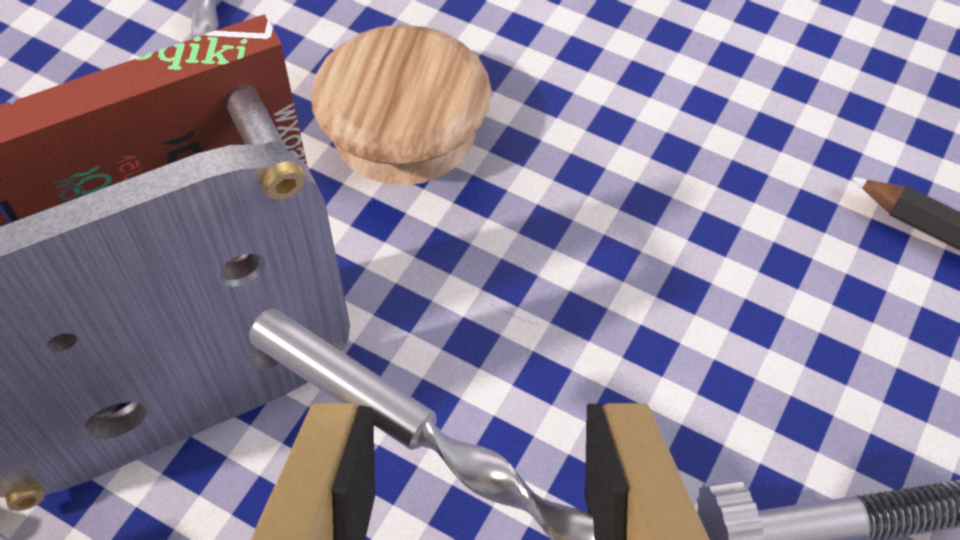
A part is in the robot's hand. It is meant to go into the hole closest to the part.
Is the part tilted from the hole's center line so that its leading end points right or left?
left
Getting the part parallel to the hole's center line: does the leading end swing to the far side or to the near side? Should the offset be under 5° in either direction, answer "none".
none
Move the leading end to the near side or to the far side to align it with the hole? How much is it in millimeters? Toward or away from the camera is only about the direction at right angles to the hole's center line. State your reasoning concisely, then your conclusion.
Leading end at (260, 324), hole at (241, 270)
Gap along the axis ≈ 12.7 mm
Pushed straight in, it lands at (230, 258)
Its miss has a component of 15.5 px to the near side
Scale that way ≈ 3.75 px/mm
Offset = 15.5 / 3.75 = 4.1 mm
Final answer: 4.1 mm to the far side
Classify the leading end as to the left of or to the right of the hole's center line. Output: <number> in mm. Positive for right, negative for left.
-0.7
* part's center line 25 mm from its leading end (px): (400, 416)
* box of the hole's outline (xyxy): [221, 256, 260, 283]
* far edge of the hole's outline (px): (245, 280)
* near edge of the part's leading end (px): (257, 316)
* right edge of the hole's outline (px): (260, 262)
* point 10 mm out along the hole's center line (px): (264, 321)
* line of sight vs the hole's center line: 56°
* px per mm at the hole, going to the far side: 3.7
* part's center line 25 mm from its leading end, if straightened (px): (327, 471)
